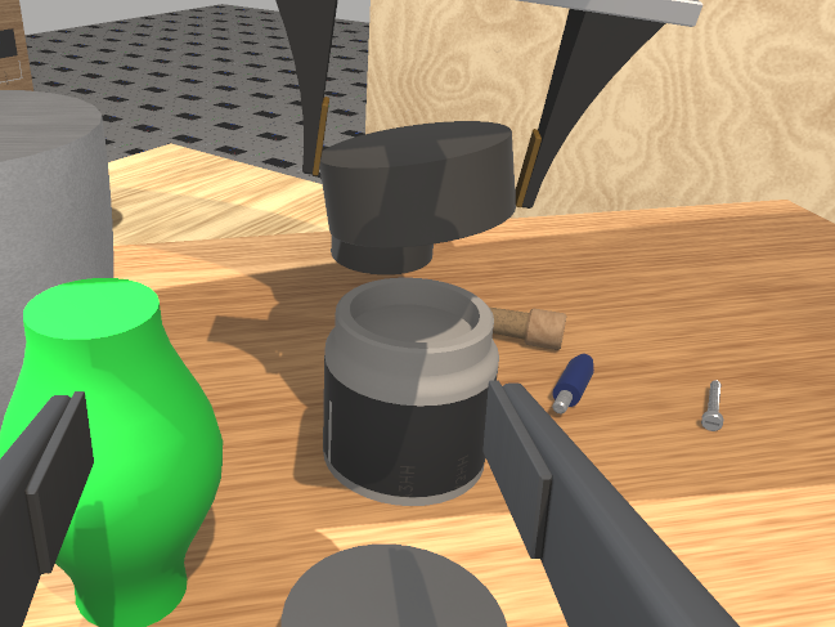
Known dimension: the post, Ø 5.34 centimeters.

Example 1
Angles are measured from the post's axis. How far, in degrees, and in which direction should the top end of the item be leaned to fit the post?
10° to the right
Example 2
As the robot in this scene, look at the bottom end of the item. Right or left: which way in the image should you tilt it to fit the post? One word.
left
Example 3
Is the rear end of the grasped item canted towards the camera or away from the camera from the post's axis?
Away
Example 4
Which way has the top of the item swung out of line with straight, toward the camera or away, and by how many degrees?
Away from the camera, 5°
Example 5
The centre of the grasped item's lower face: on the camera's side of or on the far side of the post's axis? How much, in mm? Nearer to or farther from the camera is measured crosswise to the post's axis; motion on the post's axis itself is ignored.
Camera's side, 5.0 mm
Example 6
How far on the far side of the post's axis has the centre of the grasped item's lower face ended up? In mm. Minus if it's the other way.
-5.0
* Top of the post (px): [414, 310]
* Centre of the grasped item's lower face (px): [420, 216]
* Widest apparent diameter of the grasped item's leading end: 187 px
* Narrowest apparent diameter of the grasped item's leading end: 53 px
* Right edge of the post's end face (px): [491, 315]
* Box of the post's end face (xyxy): [339, 277, 491, 348]
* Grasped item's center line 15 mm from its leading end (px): [415, 169]
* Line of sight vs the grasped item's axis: 74 degrees
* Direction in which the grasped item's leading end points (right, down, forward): [0.16, 0.90, 0.40]
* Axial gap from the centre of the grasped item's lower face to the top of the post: 35.6 mm
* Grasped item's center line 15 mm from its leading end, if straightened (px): [424, 170]
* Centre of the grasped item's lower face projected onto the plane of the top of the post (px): [412, 317]
